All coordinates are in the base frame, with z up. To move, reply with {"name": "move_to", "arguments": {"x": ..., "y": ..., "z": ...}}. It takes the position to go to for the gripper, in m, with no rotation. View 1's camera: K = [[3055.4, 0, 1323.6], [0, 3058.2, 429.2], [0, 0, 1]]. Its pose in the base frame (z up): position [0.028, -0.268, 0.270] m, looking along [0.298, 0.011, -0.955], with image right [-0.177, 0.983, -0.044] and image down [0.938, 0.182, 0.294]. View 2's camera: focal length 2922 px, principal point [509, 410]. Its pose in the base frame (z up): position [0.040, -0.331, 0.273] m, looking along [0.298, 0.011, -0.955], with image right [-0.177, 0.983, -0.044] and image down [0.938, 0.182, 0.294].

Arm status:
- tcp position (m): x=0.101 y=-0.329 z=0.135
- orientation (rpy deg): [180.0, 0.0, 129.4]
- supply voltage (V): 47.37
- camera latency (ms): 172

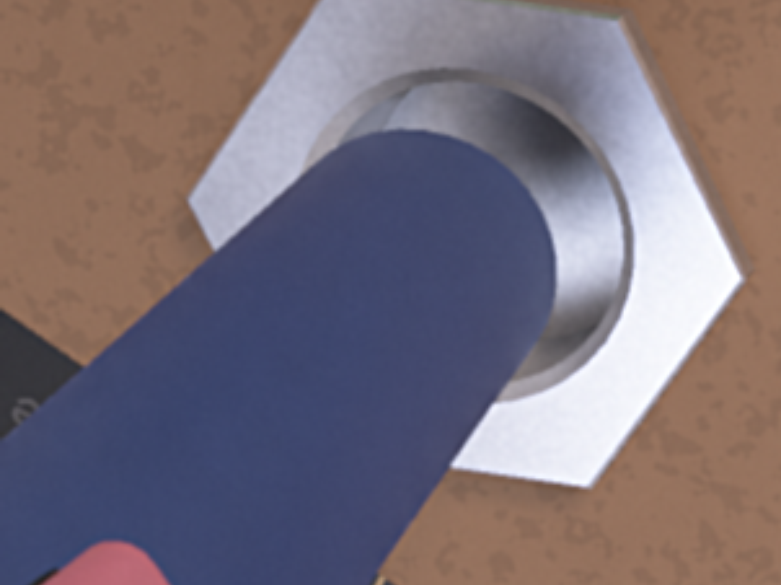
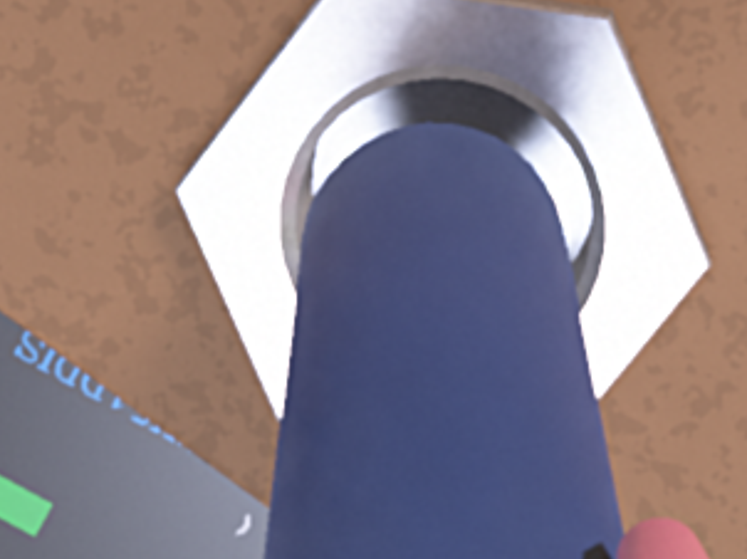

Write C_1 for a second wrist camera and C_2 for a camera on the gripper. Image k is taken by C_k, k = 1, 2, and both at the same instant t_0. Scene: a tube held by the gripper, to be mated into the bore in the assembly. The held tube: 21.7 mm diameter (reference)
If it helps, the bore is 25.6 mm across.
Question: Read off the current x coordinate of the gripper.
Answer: 0.101 m

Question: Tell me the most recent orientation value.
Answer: [180.0, 0.0, 129.4]

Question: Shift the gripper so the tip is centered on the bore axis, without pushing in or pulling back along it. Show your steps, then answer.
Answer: Now at x=0.101 y=-0.329 z=0.135
Move by x=0.001 y=0.000 z=0.000
x: 0.101 + 0.001 = 0.102
y: -0.329 + 0.000 = -0.329
z: 0.135 + 0.000 = 0.135
So: {"name": "move_to", "arguments": {"x": 0.102, "y": -0.329, "z": 0.135}}
